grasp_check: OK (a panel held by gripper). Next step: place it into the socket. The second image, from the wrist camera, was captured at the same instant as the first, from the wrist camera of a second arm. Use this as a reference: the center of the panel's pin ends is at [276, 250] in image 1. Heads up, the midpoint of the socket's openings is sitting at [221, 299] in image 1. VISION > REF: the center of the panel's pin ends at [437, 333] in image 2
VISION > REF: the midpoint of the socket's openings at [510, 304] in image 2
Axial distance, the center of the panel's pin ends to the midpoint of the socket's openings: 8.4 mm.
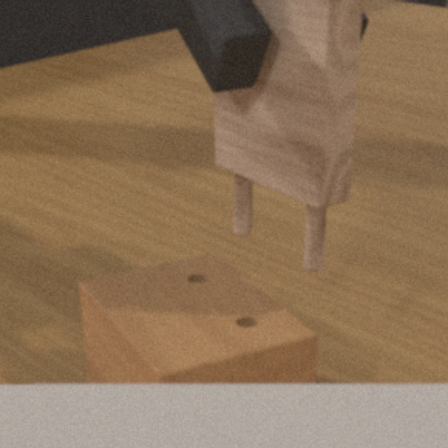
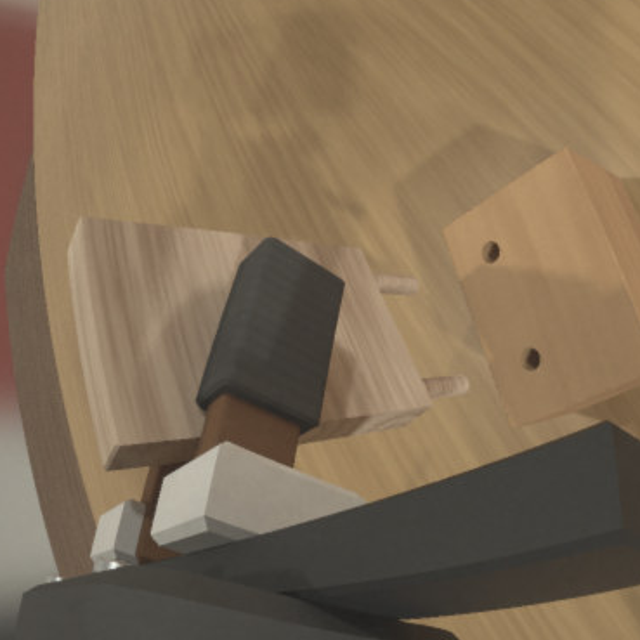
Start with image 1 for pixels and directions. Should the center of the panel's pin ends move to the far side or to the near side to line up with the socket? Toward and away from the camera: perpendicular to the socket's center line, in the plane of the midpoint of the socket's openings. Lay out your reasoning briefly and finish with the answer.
Image 1: tip at [276, 250], socket at [221, 299]
Image 2: tip at [437, 333], socket at [510, 304]
Let g be the gap along the axis, d the offset away from image 1's camera, and s the offset to the right in image 1
s ≈ 12.2 mm
In image 1 it looks 10.5 mm out along the axis: 0.9 g + 0.44 d - 0.01 s = 10.5
In image 2 it looks 7.1 mm across the axis (down is positive): 1.0 d = 7.1
Solving: g = 8.3 mm, d = 7.1 mm
Answer: Near side
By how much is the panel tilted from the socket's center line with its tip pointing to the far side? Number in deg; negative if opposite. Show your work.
If it were straight, the panel would be seen about 66° from end-on
It's seen about 67° from end-on
Its tail end leans 67 - 66 = 1° to the far side, so its tip points to the near side
Answer: -1
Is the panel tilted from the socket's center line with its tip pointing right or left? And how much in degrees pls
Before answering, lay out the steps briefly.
Tip at [276, 250]
50 mm back along its center line: [283, 15]
If it were straight, that would be at [280, 16]
The difference has a component of 2.8 px right
At about 5.13 px/mm, that's 2.8 / 5.13 = 0.5 mm
Its tail end leans asin(0.5 / 50) = 1° that way, so its tip points left
Answer: Left, 1 deg
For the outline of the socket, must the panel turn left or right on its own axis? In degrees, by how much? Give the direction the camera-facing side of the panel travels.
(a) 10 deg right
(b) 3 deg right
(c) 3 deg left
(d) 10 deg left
d
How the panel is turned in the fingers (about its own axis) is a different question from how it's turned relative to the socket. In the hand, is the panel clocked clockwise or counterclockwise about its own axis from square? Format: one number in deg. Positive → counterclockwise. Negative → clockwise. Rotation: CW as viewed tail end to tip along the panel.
10
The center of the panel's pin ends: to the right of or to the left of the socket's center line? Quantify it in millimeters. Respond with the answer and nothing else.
Right, 12.2 mm
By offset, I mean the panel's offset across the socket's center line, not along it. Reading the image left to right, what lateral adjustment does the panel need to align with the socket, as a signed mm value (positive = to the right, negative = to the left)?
-12.2 mm
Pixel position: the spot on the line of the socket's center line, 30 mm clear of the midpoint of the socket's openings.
[219, 168]
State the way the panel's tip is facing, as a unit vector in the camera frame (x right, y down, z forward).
[0.04, 0.86, 0.50]
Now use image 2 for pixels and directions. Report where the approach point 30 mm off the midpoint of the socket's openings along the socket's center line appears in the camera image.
[412, 298]
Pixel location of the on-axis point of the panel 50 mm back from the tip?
[222, 335]
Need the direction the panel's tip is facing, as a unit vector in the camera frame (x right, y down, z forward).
[0.61, 0.02, 0.79]
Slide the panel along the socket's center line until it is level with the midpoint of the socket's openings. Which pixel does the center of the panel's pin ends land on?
[461, 333]
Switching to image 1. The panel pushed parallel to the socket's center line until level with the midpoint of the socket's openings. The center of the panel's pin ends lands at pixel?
[276, 285]
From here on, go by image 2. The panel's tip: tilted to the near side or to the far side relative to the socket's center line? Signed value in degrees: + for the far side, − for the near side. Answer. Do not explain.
-1
